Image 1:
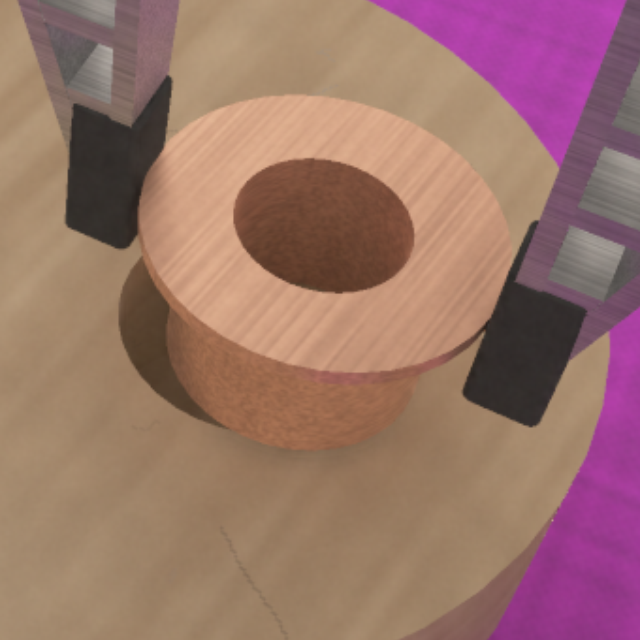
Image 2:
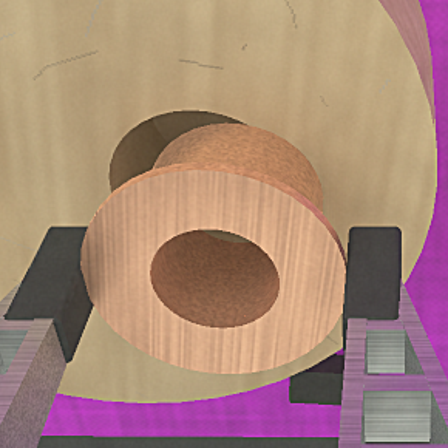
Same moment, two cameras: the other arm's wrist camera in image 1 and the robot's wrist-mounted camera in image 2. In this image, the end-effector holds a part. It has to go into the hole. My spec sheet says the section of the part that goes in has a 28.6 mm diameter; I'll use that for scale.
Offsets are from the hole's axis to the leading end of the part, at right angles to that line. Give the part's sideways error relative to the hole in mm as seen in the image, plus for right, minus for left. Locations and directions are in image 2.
+5.7 mm
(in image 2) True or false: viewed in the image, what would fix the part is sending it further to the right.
False
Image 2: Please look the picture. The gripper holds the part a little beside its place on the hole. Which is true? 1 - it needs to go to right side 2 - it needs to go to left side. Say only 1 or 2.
2
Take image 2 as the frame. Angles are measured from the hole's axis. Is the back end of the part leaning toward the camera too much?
Yes
